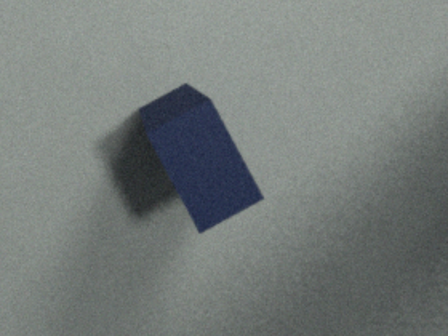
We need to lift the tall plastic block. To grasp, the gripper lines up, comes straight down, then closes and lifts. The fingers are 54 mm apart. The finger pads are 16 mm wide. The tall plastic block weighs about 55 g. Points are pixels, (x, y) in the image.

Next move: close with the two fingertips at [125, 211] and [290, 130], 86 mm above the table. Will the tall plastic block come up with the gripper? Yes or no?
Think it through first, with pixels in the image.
Way in: clear.
Between the pads: nothing. They close 3 mm short of it.
Answer: No
